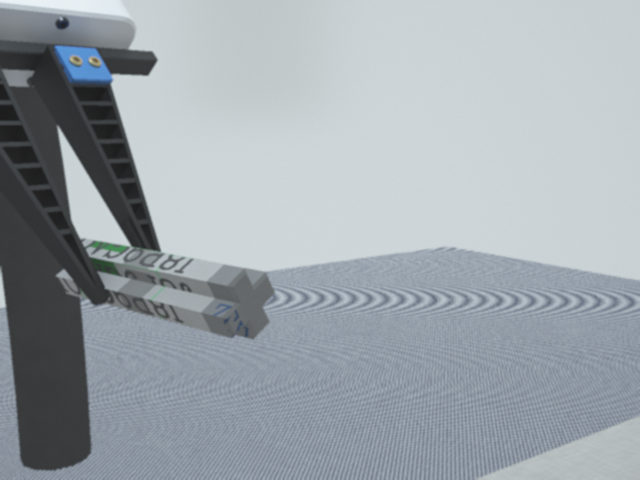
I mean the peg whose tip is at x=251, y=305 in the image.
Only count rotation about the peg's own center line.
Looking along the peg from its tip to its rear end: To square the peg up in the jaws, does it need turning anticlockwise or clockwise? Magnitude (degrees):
Clockwise, 30 degrees

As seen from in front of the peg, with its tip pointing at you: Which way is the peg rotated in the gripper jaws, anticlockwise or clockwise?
Anticlockwise

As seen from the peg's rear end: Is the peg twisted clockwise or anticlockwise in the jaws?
Clockwise

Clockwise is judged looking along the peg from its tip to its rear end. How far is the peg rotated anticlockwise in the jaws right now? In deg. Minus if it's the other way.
30
